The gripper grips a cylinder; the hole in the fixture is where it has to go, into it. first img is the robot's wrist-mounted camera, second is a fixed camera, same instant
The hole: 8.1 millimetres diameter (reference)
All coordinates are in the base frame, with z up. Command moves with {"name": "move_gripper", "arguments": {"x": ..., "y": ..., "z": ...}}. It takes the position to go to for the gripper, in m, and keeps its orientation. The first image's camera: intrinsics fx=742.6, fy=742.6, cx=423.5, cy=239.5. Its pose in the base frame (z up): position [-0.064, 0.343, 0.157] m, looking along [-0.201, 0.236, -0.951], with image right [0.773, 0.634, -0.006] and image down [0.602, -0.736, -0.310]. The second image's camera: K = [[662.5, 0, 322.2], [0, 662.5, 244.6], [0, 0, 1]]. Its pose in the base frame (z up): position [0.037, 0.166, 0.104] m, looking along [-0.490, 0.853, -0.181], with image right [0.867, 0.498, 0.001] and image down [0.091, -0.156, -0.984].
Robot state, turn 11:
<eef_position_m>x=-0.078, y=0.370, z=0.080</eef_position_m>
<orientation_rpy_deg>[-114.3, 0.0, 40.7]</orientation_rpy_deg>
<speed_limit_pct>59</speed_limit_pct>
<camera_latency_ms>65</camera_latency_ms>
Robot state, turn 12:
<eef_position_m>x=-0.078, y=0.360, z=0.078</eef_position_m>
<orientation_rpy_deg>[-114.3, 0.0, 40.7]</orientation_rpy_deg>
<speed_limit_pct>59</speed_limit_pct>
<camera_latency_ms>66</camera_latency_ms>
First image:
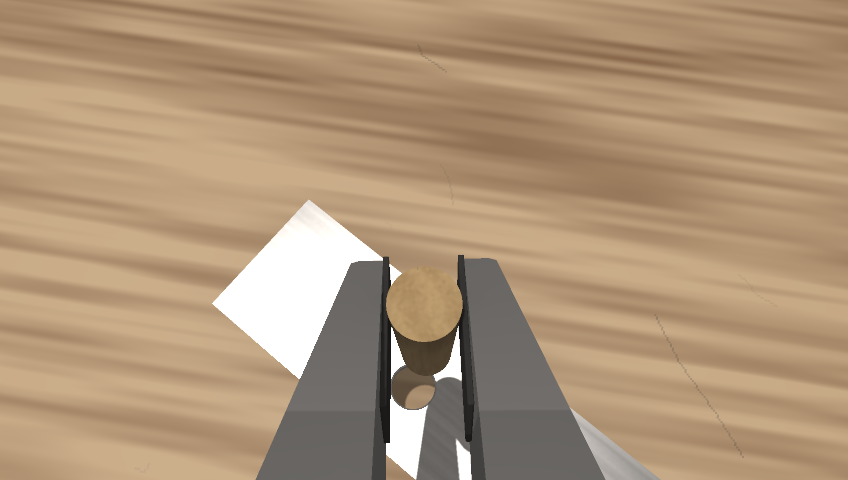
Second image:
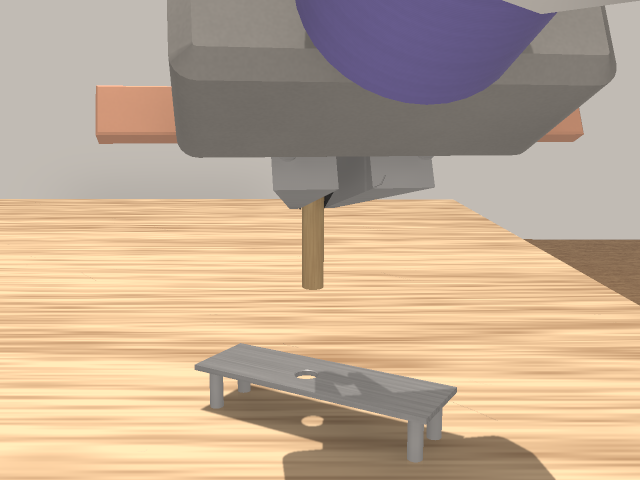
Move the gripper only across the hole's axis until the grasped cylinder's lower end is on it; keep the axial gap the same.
{"name": "move_gripper", "arguments": {"x": -0.079, "y": 0.357, "z": 0.078}}

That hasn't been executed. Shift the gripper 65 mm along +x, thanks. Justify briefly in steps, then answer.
Now at x=-0.078, y=0.360, z=0.078
Move by x=0.065, y=0.000, z=0.000
x: -0.078 + 0.065 = -0.013
y: 0.360 + 0.000 = 0.360
z: 0.078 + 0.000 = 0.078
Final answer: {"name": "move_gripper", "arguments": {"x": -0.013, "y": 0.360, "z": 0.078}}
